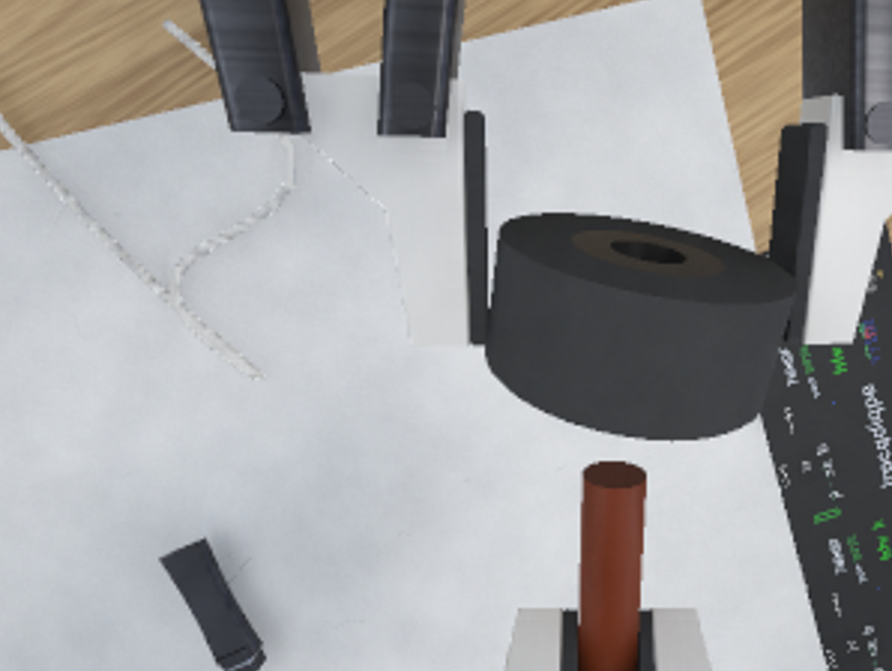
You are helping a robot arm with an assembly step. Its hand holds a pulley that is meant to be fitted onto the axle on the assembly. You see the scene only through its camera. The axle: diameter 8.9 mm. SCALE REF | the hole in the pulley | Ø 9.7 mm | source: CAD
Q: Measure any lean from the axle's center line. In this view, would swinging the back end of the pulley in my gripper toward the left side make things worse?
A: No
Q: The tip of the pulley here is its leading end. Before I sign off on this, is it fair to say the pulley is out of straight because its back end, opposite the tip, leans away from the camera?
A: No
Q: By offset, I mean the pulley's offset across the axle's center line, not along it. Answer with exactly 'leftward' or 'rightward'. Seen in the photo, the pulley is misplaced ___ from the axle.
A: rightward
